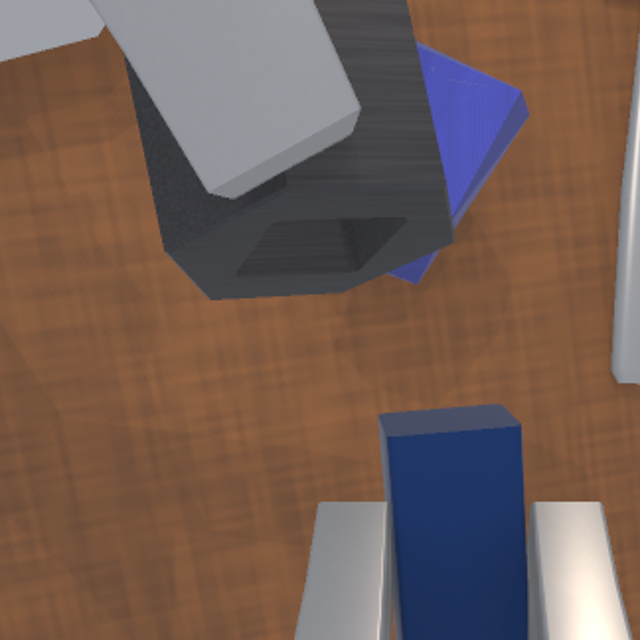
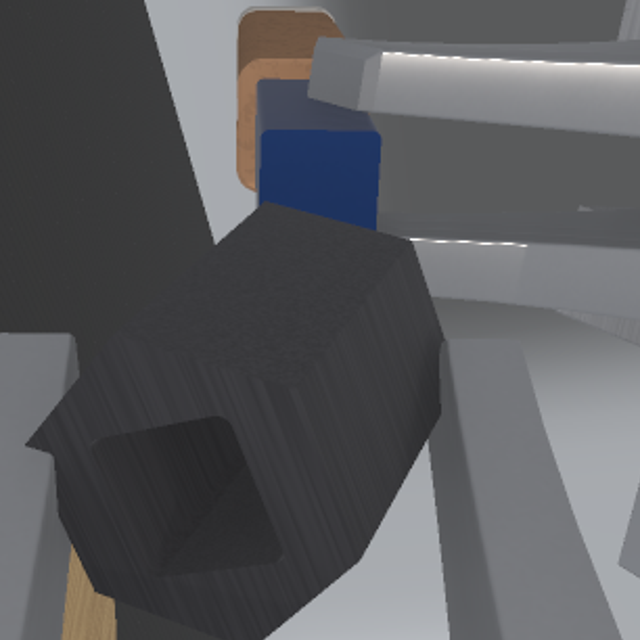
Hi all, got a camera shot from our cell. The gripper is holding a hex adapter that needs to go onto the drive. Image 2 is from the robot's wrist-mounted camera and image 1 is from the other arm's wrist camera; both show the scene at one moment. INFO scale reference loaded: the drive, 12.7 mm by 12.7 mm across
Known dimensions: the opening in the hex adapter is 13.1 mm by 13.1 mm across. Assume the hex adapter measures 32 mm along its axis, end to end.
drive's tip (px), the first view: [446, 419]
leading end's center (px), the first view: [319, 248]
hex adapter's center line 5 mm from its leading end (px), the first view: [308, 196]
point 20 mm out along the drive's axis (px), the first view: [433, 202]
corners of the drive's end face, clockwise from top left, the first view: [377, 413], [500, 403], [523, 425], [386, 437]
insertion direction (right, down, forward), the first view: [0.06, 0.94, 0.33]
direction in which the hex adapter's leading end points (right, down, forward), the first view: [0.21, 0.98, -0.04]
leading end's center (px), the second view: [317, 338]
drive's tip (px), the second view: [318, 190]
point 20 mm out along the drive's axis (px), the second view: [331, 239]
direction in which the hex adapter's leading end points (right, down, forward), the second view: [0.39, -0.48, 0.79]
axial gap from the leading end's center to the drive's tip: 16.7 mm
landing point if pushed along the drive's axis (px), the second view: [309, 287]
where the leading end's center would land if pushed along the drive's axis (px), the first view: [335, 427]
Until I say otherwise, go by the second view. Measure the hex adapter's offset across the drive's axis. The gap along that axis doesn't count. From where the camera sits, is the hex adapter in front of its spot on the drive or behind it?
behind
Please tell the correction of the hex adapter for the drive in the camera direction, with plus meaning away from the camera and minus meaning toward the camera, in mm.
-10.3 mm
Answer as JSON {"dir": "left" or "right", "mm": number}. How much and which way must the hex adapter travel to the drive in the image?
{"dir": "right", "mm": 3.1}
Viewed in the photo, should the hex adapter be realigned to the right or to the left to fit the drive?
Right
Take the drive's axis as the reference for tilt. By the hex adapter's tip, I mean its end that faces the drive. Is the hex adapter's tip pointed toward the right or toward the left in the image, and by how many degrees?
Toward the right, 23°
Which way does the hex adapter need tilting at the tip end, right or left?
Left
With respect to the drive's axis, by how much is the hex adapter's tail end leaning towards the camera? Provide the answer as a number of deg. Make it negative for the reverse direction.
-1
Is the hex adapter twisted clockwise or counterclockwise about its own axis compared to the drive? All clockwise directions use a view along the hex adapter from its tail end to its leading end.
counterclockwise
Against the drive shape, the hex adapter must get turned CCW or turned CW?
CW
